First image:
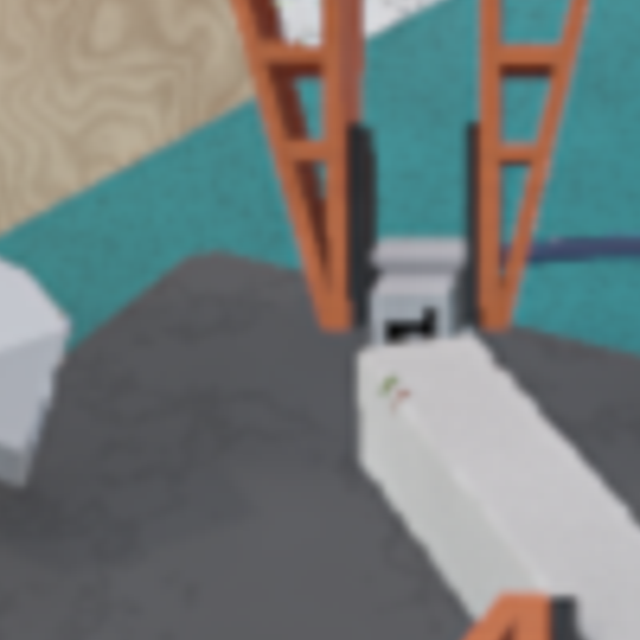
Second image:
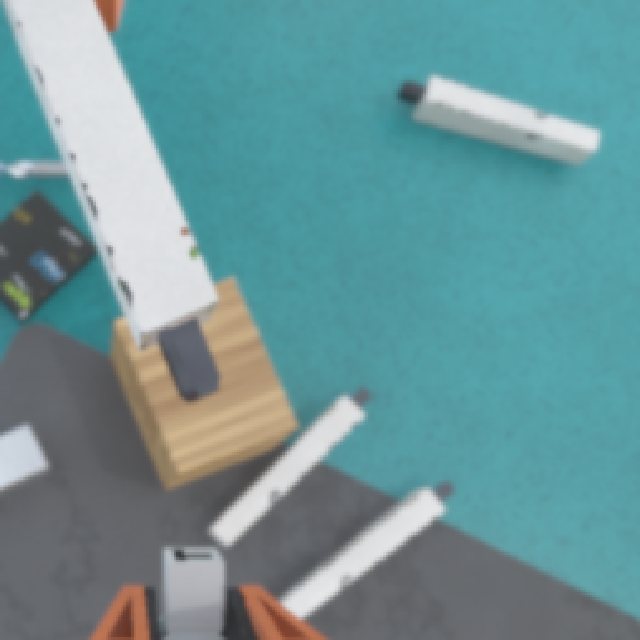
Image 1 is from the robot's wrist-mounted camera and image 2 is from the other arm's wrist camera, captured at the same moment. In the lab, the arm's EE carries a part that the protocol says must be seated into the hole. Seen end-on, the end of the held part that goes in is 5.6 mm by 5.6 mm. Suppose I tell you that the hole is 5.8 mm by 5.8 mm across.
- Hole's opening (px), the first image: (410,331)
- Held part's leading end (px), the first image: (385,358)
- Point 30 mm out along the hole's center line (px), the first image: (383,410)
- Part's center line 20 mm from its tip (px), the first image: (458,450)
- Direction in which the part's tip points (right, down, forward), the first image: [-0.38, -0.44, 0.81]
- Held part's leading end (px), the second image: (204,396)
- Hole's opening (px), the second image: (193,555)
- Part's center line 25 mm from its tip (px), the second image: (133,222)
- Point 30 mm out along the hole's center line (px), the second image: (200,352)
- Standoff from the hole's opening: 24 mm
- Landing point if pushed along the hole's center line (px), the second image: (198,562)
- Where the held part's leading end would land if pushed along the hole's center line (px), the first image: (407,302)

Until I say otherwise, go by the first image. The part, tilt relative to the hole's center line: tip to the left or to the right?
Left

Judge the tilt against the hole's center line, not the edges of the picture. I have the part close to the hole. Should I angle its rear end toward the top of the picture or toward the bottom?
Top

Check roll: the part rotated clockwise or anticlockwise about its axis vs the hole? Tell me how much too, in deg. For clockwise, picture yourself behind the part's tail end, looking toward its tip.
Hard to tell from this view: probably between 8.0 deg clockwise and 22.0 deg anticlockwise. I'd look again from closer, or from another side.

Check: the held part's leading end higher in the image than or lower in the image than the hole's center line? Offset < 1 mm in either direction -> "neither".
Higher

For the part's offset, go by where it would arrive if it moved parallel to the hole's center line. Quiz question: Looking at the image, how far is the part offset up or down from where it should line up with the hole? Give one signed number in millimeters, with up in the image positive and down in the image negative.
+3 mm

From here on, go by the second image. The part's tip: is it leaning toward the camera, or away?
toward

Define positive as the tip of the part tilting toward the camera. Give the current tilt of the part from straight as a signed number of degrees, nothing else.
6.3
